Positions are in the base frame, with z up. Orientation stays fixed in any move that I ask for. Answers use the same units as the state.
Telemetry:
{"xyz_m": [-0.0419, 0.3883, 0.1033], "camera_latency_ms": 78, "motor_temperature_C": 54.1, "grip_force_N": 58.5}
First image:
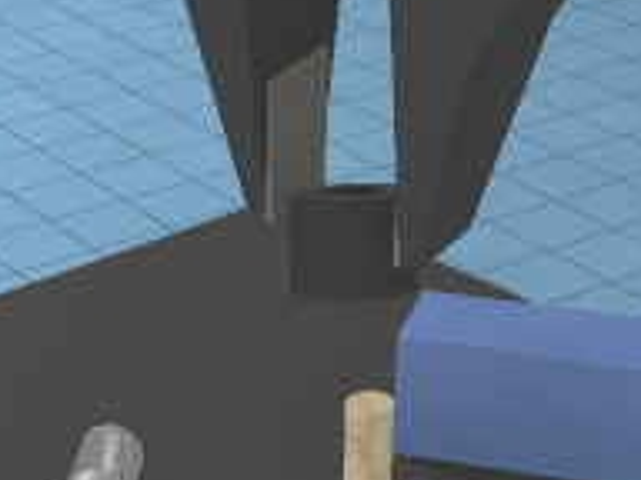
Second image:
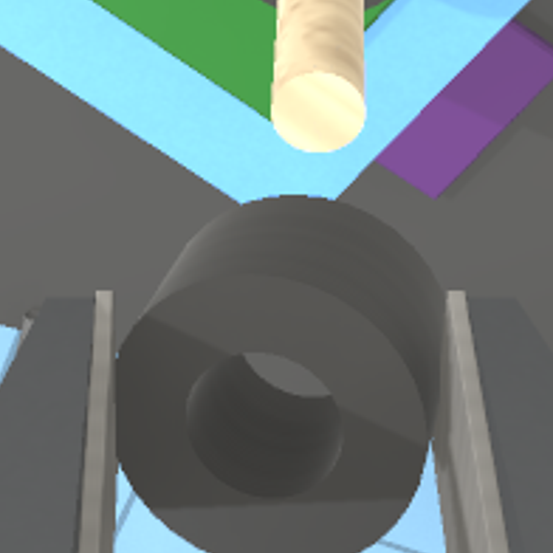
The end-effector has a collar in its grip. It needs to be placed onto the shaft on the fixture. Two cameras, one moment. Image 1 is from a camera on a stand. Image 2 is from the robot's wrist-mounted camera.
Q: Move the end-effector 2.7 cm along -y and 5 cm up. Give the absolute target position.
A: [-0.0419, 0.3613, 0.1533]
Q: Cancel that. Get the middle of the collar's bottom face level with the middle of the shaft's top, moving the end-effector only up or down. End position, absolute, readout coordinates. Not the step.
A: [-0.0419, 0.3883, 0.0822]
